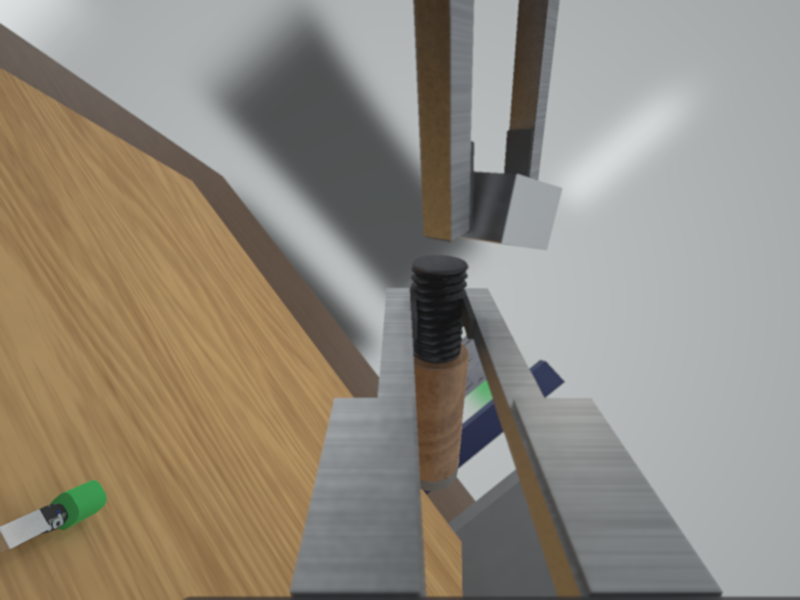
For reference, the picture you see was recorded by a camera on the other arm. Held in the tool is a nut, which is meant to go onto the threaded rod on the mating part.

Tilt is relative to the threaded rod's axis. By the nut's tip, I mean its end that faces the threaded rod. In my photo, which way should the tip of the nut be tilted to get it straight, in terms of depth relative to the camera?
Away from the camera

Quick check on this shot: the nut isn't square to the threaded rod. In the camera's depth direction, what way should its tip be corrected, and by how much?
Away from the camera, 11°

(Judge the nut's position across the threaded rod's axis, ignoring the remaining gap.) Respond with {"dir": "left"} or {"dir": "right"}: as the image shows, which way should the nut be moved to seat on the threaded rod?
{"dir": "left"}

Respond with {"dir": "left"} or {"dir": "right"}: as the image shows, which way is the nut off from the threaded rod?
{"dir": "right"}

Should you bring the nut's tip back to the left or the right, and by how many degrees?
The right, 6°

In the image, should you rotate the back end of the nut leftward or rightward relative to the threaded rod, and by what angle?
Leftward, 6°

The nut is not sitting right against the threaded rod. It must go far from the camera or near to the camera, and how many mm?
Far from the camera, by 7 mm.

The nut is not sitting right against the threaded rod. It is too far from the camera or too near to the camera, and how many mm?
Too near to the camera, by 7 mm.

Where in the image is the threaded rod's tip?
[439, 262]

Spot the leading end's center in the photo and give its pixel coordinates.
[483, 240]

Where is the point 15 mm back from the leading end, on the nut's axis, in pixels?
[491, 198]

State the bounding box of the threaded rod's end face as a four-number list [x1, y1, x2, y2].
[413, 255, 466, 270]

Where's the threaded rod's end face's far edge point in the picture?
[441, 255]

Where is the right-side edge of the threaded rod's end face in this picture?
[466, 263]

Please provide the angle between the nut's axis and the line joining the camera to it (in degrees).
89

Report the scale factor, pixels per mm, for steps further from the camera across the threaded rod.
0.7

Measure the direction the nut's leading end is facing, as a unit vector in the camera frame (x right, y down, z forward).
[-0.15, 0.96, 0.23]

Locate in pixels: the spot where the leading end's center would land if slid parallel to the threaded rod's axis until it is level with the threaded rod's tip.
[480, 269]
